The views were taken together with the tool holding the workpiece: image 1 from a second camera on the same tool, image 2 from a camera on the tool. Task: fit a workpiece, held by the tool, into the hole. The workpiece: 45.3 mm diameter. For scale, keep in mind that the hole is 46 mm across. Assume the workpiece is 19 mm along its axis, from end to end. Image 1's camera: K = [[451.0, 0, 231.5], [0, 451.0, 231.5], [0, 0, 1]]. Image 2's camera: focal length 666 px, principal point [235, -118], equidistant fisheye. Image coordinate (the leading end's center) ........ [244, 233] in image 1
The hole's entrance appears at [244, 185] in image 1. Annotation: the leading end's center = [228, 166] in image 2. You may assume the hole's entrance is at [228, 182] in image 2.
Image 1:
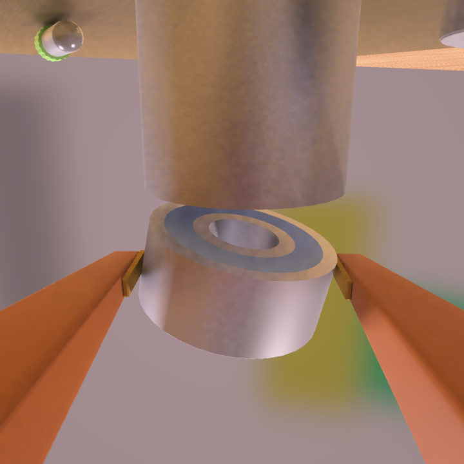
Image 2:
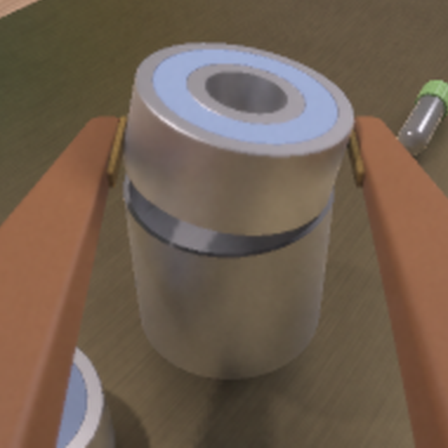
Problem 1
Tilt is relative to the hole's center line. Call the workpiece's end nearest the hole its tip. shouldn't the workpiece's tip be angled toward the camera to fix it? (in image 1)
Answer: no
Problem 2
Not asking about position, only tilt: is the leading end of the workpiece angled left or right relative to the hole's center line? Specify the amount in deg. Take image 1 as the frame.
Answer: right, 11°
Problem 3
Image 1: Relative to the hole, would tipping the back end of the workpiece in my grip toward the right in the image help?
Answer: Yes
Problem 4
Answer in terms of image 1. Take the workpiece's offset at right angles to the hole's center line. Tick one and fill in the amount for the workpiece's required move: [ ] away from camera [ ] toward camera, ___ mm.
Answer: Away from camera, 6 mm
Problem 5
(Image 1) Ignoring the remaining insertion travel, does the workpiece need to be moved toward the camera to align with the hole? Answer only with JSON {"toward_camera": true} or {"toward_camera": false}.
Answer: {"toward_camera": false}
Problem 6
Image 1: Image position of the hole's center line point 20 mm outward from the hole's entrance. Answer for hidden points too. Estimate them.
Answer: [243, 261]
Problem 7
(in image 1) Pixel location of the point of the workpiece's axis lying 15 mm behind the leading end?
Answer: [231, 287]
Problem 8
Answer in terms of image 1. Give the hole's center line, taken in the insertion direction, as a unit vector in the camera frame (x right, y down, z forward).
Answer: [0.01, -0.96, -0.29]
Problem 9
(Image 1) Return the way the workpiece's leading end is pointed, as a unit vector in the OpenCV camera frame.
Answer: [0.20, -0.91, -0.37]
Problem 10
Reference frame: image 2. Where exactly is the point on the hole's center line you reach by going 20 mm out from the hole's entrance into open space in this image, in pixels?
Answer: [228, 113]
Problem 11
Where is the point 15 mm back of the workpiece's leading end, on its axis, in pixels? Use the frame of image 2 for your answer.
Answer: [242, 108]
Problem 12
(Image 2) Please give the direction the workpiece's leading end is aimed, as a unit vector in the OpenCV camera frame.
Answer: [-0.20, 0.96, 0.18]
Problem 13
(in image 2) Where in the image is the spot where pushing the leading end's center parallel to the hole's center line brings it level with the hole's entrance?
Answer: [228, 201]
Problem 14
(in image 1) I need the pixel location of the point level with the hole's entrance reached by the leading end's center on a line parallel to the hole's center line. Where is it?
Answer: [245, 191]
